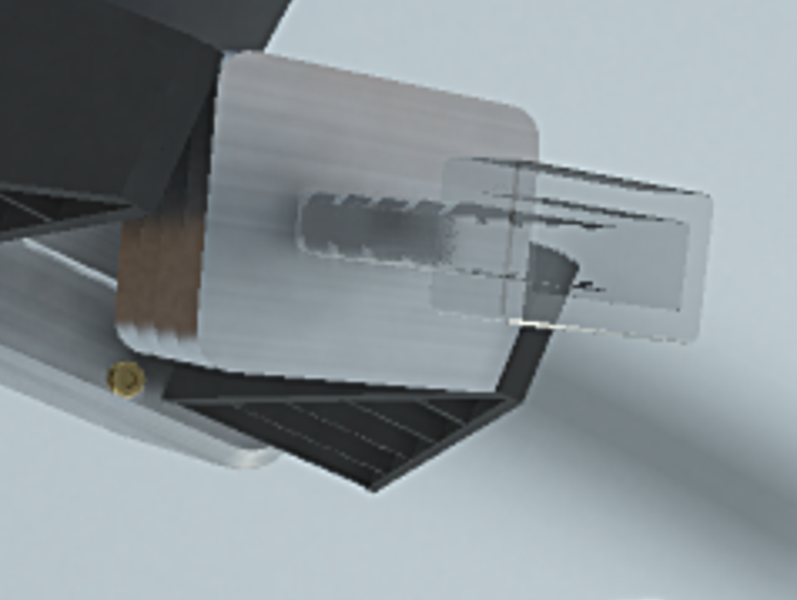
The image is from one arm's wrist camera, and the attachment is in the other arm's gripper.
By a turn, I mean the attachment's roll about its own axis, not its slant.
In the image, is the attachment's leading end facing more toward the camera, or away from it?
Toward
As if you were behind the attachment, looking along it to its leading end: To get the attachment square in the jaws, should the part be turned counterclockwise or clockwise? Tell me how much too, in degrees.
Counterclockwise, 19.4°
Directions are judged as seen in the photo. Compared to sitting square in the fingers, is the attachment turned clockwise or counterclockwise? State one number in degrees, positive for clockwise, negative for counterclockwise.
-19.4
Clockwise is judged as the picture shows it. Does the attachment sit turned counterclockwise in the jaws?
Yes
